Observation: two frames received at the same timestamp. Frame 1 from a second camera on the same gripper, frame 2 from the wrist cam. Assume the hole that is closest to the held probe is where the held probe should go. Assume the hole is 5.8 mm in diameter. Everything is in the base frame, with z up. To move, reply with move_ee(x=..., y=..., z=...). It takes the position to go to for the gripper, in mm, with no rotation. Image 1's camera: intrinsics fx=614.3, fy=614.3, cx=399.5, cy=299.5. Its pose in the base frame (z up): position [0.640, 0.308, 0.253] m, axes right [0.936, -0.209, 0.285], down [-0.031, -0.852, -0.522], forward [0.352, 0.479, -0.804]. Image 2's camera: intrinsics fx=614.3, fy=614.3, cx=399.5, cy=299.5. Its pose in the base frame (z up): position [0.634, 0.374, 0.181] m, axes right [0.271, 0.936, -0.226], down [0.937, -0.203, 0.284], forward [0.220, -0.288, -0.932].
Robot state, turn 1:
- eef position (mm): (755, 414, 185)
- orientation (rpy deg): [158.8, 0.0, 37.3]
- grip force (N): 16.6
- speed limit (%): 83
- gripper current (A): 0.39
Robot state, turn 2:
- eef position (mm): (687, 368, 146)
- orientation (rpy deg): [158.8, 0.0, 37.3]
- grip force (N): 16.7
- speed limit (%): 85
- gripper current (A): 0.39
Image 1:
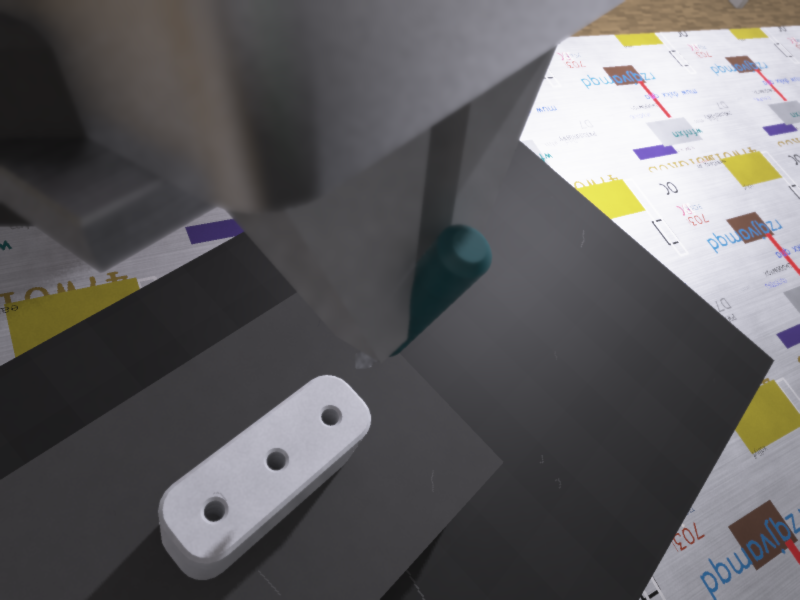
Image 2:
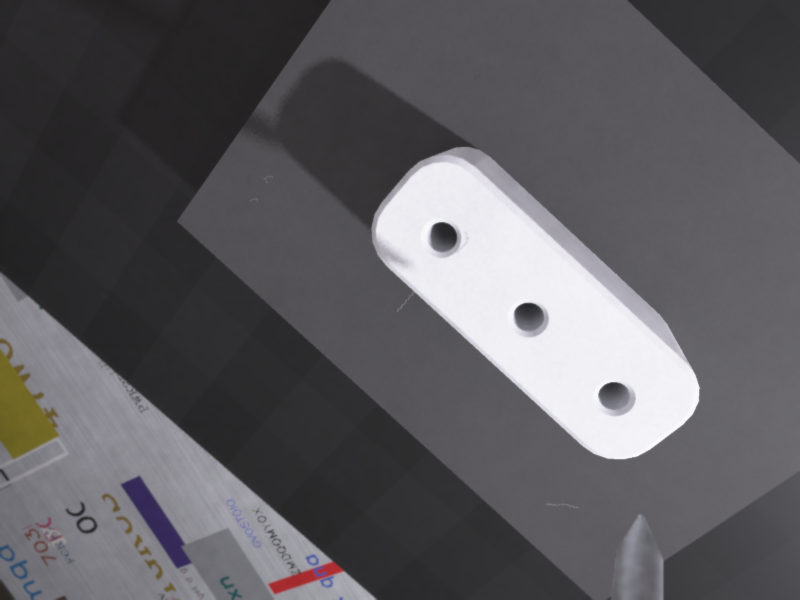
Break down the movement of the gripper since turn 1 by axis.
(-68, -46, -39)

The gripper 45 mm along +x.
move_ee(x=732, y=368, z=146)

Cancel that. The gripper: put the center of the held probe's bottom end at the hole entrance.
move_ee(x=687, y=368, z=110)
